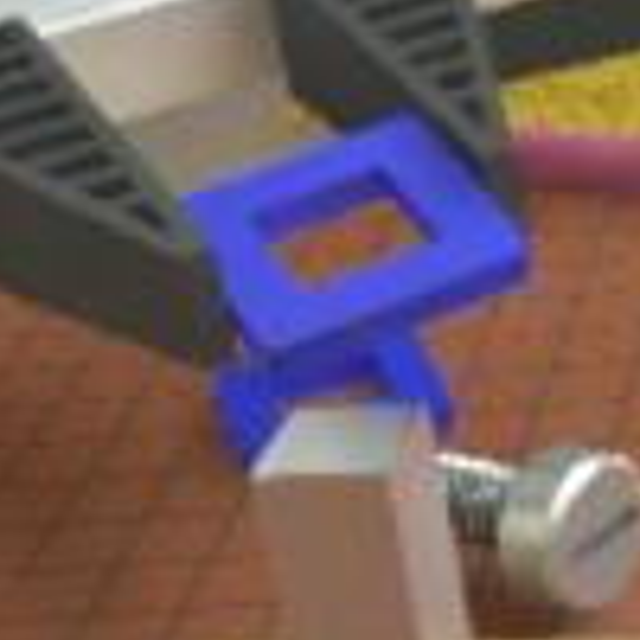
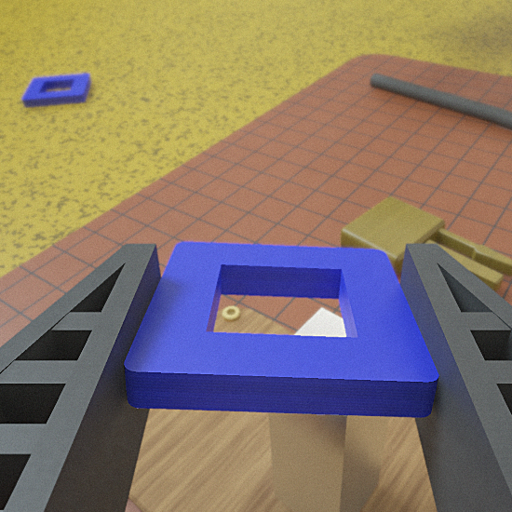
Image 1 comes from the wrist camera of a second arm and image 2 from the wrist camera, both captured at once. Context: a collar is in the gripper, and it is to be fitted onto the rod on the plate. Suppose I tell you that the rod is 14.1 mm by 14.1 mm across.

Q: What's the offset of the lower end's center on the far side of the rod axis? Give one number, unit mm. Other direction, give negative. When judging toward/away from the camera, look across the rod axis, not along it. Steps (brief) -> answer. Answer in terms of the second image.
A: The second image: lower end at (280,329), rod at (333,356)
The first image: lower end at (350,260), rod at (339,439)
Let g be the gap along the axis, d the offset away from the second image's camera, and s the offset to the right in the second image
s ≈ -6.9 mm
In the second image it looks 2.6 mm out along the axis: 0.64 g + 0.77 d + 0.05 s = 2.6
In the first image it looks 17.7 mm out along the axis: 0.9 g - 0.42 d - 0.1 s = 17.7
Solving: g = 14.9 mm, d = -8.6 mm
=> -8.6

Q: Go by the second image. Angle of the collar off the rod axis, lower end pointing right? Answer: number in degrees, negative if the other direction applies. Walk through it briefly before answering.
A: Lower end at (280,329)
10 mm back along its center line: (284,251)
If it were straight, that would be at (277,263)
The difference has a component of 5.9 px right
At about 9.41 px/mm, that's 5.9 / 9.41 = 0.6 mm
Its rear end leans asin(0.6 / 10) = 3° that way, so its lower end points left
=> -3

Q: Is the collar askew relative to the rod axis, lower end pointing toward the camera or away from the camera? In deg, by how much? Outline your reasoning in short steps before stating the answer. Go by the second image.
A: If it were straight, the collar would be seen about 43° from end-on
It's seen about 57° from end-on
Its rear end leans 57 - 43 = 14° away from the camera, so its lower end points toward the camera
=> toward, 14°

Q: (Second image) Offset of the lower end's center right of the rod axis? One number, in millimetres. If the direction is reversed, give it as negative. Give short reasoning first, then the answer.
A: Lower end at (280,329), rod at (333,356)
Gap along the axis ≈ 14.9 mm
Pushed straight on, it lands at (283,406)
Its miss has a component of 49.3 px left
Scale that way ≈ 7.2 px/mm
Offset = 49.3 / 7.2 = 6.8 mm
=> -6.8
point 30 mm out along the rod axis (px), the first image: (283,165)
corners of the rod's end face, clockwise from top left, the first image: (295,409), (426,404), (386,471), (248,476)
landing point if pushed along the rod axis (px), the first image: (376,389)
